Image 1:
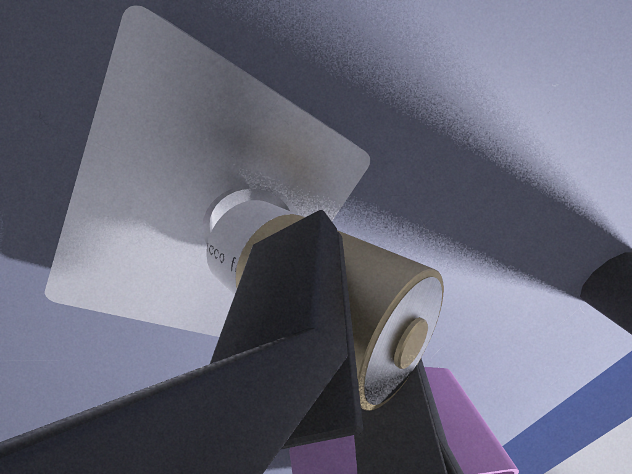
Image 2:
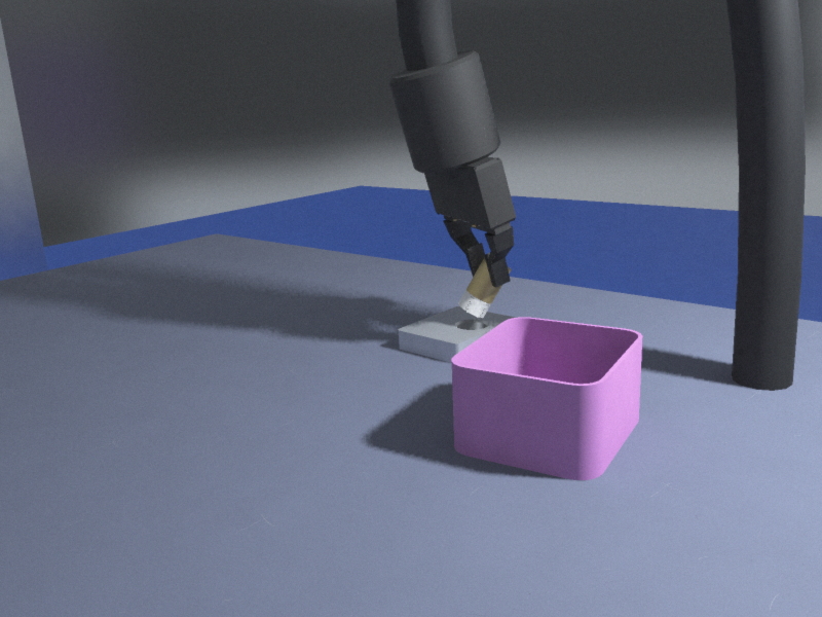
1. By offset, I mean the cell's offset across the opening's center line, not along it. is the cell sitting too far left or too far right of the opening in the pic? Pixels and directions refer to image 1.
too far left
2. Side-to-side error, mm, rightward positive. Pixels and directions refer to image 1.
-1.1 mm
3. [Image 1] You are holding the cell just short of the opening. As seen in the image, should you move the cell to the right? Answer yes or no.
Yes
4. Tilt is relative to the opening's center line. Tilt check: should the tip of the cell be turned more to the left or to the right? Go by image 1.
right
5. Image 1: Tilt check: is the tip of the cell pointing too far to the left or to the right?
left
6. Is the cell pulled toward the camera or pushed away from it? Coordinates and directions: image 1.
pulled
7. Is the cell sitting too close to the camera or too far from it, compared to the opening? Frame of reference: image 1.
Too close
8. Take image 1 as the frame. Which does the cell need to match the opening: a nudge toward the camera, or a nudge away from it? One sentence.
It needs a nudge away from the camera.
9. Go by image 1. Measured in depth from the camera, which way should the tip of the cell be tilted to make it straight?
Toward the camera
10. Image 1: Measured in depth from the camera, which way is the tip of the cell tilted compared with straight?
Away from the camera
